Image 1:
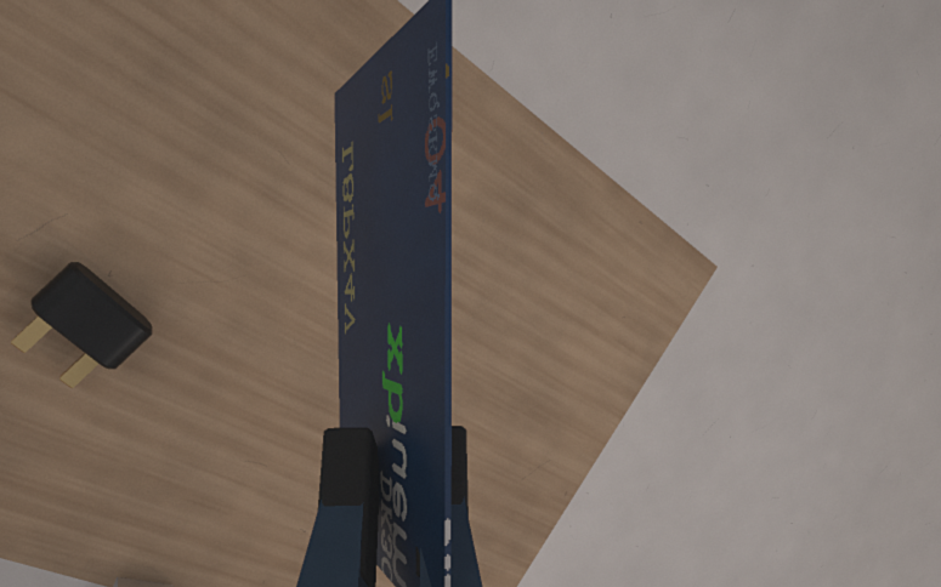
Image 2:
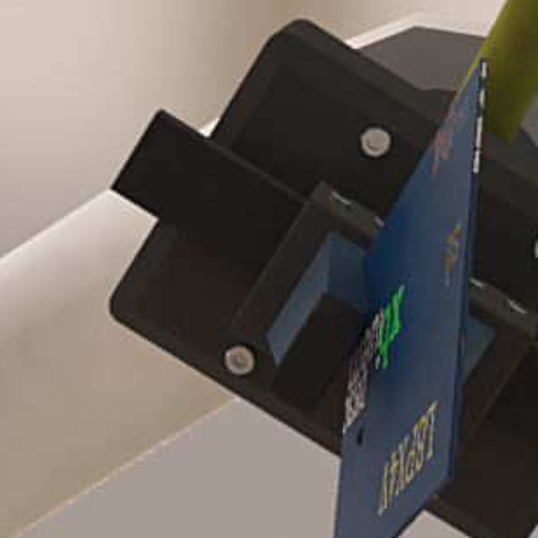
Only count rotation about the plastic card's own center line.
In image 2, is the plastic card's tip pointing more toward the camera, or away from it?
Toward
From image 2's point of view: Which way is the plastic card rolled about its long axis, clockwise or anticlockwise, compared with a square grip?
Anticlockwise
